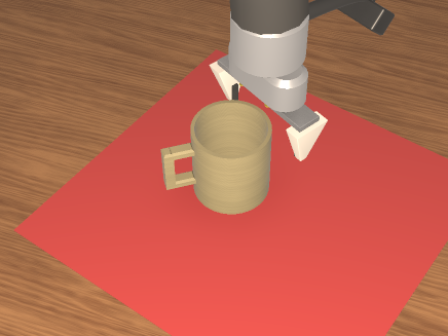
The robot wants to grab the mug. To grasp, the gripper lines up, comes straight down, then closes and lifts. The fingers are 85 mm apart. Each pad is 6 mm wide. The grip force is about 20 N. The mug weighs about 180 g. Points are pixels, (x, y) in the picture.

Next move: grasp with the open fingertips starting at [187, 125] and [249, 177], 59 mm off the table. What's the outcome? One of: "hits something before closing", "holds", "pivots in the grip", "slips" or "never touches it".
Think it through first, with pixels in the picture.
Way in: clear.
The fingers overlap it by 19 mm from their tips.
Width at the pads: 66 mm
Once gripped, the pads press on it about 20° from head-on.
Weight: about 180 g
Center of mass: [224, 162], 12 mm horizontally from the middle of where it's gripped
The pads can hold that.
Answer: holds
